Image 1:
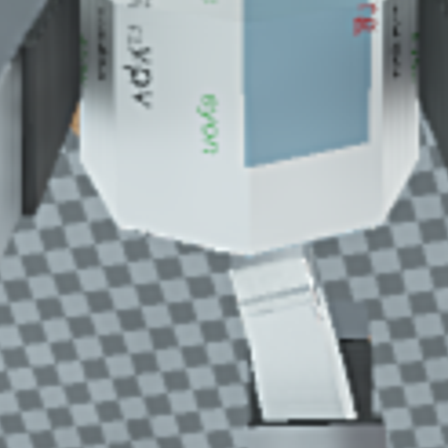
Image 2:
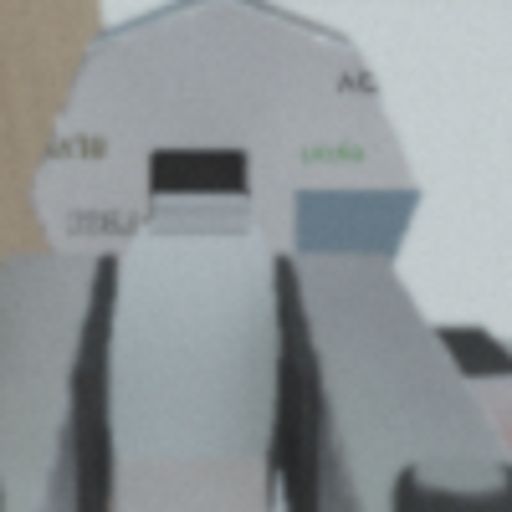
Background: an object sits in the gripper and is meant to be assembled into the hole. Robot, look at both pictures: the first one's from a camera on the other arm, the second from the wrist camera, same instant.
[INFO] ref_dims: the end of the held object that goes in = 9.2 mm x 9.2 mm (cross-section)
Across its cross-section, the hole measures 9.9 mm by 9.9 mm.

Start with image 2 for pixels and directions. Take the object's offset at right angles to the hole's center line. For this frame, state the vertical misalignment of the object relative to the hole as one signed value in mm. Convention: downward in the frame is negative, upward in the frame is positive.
-1.5 mm
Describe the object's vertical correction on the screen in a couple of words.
Move it up
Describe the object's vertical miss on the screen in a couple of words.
Too far down
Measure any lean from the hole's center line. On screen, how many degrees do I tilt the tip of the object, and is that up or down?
13°, down
